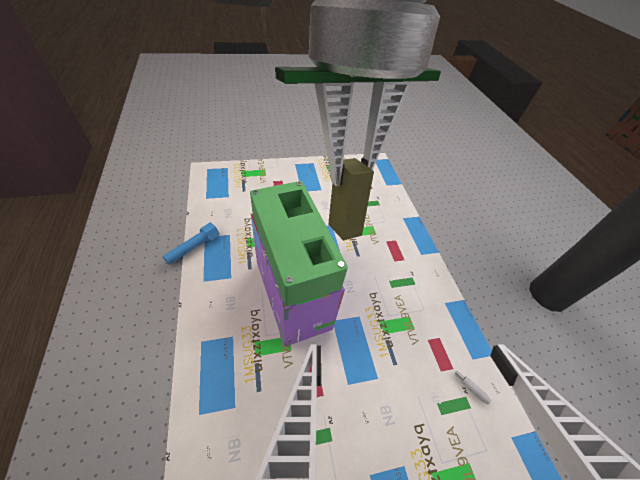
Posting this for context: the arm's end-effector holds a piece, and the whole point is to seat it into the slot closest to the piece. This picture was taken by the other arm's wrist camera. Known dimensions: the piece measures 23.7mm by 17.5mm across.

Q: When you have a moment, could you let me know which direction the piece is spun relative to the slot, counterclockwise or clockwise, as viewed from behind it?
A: Counterclockwise
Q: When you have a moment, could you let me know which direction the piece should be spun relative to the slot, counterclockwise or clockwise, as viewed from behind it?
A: Clockwise
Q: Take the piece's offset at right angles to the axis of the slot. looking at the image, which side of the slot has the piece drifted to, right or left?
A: right
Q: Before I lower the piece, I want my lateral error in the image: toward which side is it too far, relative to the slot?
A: The right.
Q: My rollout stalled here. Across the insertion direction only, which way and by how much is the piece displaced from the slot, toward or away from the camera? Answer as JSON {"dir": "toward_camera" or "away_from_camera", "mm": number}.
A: {"dir": "toward_camera", "mm": 8.4}
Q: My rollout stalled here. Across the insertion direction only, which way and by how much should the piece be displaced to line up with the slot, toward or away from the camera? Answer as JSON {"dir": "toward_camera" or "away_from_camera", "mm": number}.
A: {"dir": "away_from_camera", "mm": 8.4}
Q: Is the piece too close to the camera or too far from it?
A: Too close
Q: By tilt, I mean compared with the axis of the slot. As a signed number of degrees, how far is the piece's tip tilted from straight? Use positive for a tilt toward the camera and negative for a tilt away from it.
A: +14.3°
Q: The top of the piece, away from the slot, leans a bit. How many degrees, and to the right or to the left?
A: 3.2° to the left
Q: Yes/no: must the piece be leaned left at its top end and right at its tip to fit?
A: no
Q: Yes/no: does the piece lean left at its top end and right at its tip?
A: yes
